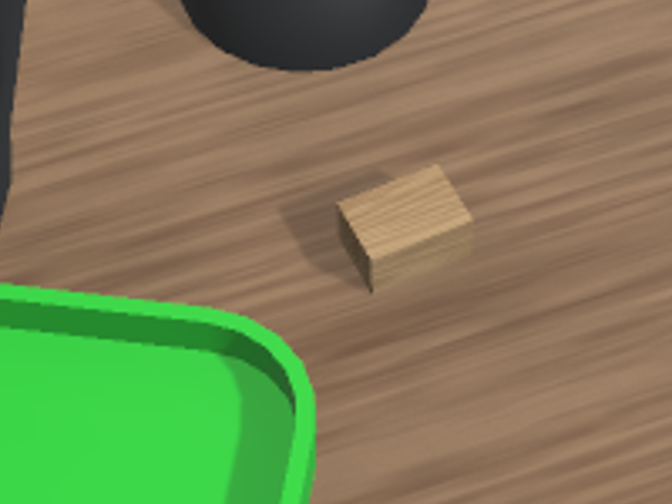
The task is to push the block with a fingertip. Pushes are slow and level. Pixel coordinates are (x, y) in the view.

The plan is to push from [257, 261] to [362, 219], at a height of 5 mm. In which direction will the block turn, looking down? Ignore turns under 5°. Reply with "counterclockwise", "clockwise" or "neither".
clockwise
